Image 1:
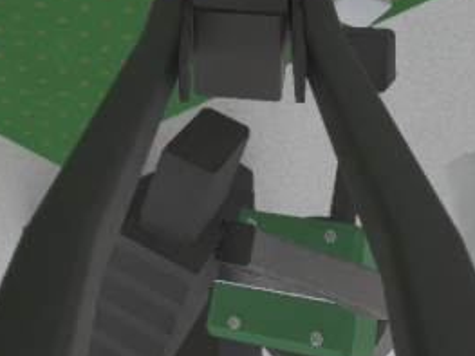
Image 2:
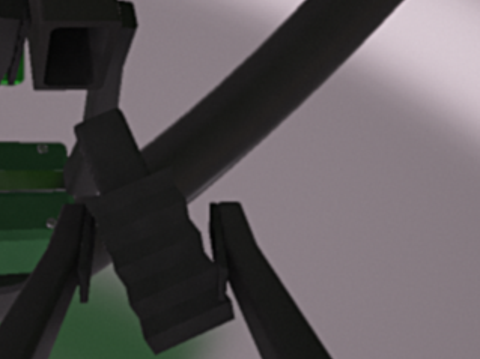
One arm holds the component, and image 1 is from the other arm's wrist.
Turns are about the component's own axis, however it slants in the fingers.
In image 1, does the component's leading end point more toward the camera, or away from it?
Toward
